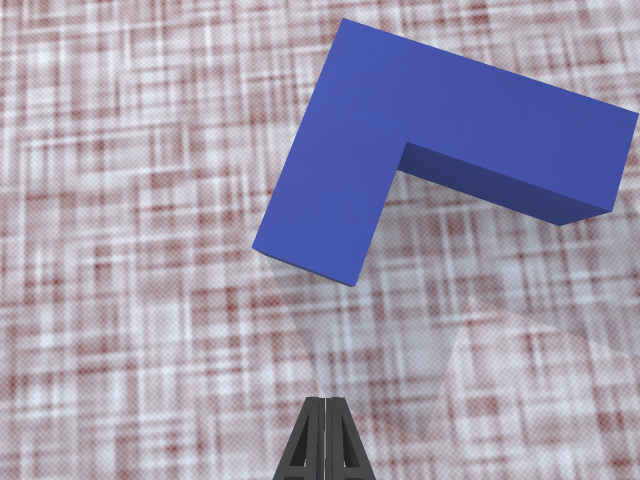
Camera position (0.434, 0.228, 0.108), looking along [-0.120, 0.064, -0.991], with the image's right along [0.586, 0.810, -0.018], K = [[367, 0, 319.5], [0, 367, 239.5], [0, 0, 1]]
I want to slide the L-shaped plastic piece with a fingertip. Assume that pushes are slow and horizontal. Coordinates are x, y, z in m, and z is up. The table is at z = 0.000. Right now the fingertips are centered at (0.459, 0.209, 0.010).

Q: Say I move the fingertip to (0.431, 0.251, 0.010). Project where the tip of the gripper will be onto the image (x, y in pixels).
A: (388, 227)

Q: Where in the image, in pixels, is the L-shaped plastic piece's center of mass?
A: (416, 152)

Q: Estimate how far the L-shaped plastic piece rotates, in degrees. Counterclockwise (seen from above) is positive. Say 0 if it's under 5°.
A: 0

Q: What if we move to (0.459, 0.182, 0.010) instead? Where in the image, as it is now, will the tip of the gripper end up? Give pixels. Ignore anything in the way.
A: (237, 477)

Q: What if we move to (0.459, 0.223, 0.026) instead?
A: (375, 397)
